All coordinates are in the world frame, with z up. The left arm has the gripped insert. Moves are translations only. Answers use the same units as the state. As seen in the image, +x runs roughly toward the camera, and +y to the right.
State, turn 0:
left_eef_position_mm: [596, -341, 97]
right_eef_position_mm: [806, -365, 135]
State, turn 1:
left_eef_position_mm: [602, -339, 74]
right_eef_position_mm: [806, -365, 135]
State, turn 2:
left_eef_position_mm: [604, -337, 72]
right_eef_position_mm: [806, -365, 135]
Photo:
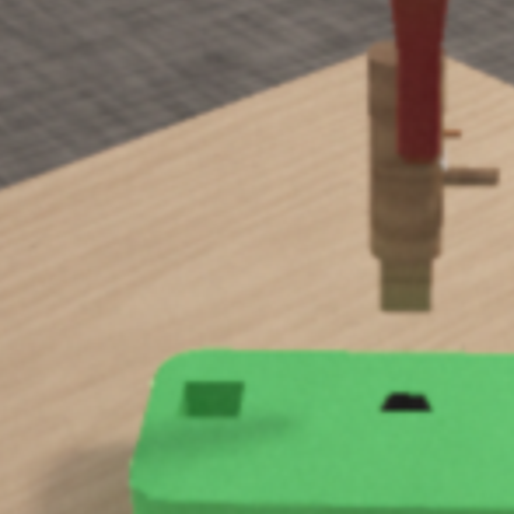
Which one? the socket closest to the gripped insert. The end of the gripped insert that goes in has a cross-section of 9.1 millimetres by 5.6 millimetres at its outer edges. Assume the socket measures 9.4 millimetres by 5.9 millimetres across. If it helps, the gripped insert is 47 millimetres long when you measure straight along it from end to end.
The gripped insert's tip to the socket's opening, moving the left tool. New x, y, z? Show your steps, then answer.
Now at [604, -337, 72]
Move by [0, 0, -21]
x: 604 + 0 = 604
y: -337 + 0 = -337
z: 72 - 21 = 51
=> [604, -337, 51]
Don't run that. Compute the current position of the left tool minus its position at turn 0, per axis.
[8, 4, -25]
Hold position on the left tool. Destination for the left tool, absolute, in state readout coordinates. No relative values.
[604, -337, 72]
